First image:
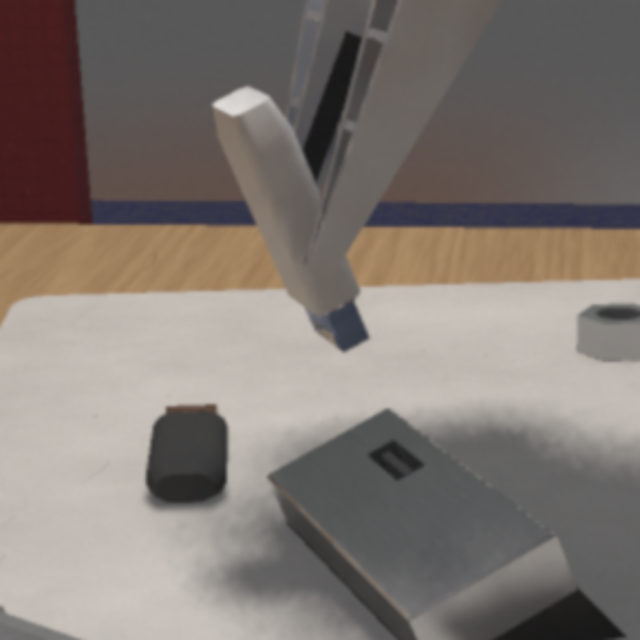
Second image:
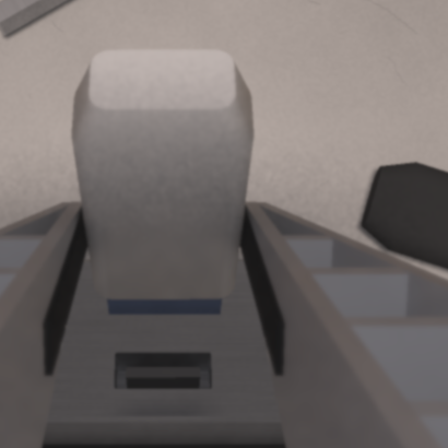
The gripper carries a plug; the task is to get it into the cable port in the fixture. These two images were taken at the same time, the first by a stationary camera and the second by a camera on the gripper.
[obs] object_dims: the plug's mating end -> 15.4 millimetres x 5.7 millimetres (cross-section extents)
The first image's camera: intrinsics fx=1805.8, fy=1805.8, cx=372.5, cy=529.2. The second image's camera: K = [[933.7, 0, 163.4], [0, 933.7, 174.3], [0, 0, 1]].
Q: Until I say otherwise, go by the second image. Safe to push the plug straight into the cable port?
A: Yes. It's lined up and straight, so guide it straight in.
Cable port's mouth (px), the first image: (395, 459)
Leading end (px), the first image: (342, 335)
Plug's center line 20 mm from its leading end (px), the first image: (301, 241)
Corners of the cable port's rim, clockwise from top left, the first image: (366, 454), (393, 439), (426, 465), (397, 481)
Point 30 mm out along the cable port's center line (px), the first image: (338, 327)
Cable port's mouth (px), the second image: (163, 370)
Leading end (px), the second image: (164, 296)
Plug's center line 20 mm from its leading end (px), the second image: (163, 224)
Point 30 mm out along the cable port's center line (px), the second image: (162, 289)
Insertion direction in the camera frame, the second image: [0.00, 0.55, 0.84]
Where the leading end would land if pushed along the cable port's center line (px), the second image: (164, 371)
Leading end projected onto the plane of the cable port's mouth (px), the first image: (395, 459)
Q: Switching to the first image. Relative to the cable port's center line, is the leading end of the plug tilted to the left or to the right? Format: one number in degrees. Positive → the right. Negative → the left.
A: 0
